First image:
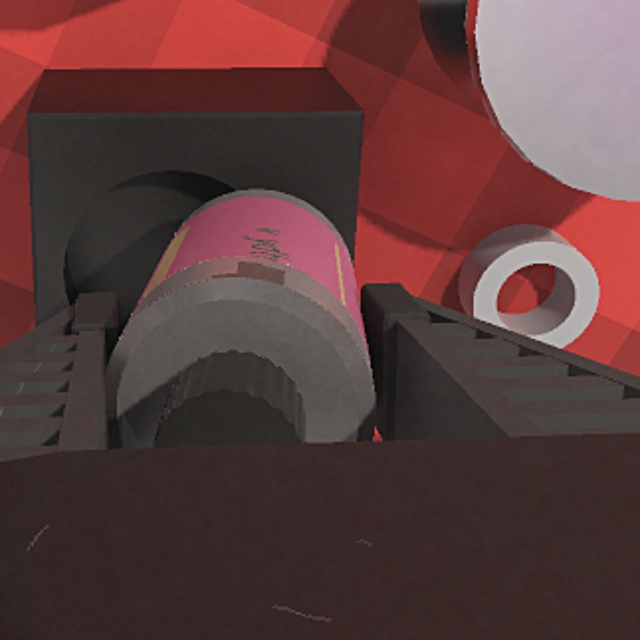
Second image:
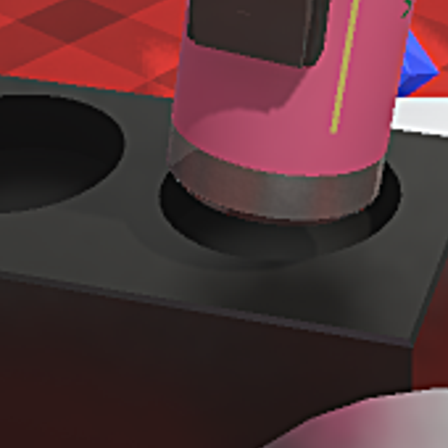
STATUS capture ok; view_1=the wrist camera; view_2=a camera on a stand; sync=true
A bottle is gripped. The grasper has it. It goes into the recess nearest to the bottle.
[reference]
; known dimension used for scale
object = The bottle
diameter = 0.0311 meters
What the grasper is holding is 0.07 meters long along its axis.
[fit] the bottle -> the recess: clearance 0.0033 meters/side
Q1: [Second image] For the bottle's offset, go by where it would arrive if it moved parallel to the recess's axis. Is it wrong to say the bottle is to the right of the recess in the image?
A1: Yes
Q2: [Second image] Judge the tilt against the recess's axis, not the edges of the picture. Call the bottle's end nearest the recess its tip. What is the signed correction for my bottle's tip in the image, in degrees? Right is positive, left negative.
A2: 9°
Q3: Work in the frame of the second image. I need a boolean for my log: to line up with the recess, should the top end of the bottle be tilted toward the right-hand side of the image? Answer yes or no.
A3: no
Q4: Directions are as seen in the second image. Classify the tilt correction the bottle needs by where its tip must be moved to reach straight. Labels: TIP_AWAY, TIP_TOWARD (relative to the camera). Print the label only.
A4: TIP_AWAY
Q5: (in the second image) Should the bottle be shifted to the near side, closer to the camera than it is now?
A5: No
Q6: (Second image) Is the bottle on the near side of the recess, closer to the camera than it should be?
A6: Yes
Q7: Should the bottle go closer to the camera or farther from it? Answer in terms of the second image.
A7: Farther
